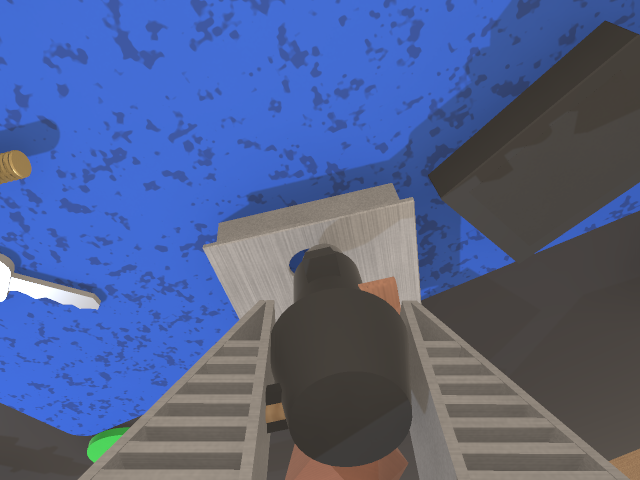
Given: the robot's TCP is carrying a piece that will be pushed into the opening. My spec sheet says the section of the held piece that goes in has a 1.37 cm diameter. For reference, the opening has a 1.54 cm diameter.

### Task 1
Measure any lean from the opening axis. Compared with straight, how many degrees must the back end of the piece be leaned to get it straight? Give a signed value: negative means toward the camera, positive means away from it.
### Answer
+18.5°

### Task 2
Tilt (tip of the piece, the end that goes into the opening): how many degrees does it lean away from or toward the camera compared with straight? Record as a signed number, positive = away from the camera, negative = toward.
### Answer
18.5°

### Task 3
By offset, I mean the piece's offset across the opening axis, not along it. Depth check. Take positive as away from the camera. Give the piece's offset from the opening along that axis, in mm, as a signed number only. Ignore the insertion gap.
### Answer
-5.9

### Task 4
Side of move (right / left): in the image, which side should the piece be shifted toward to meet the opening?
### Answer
Left

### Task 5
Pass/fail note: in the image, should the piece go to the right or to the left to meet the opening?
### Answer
To the left
